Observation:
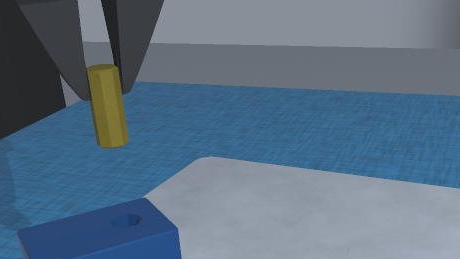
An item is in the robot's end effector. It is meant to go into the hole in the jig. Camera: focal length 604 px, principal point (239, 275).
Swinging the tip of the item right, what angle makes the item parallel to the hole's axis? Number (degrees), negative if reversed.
+0.3

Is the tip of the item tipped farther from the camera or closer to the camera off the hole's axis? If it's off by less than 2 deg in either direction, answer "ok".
ok
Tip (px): (113, 144)
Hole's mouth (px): (126, 220)
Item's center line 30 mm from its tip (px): (103, 83)
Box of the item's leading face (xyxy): [99, 139, 126, 148]
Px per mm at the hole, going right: 1.9
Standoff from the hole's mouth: 43 mm
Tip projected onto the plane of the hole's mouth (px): (126, 220)
